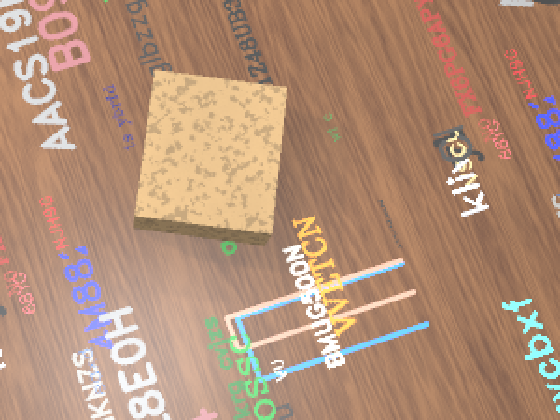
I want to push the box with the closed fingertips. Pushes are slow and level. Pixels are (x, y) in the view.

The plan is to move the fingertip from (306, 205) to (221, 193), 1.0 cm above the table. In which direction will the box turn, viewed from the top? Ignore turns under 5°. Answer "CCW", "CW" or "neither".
CW
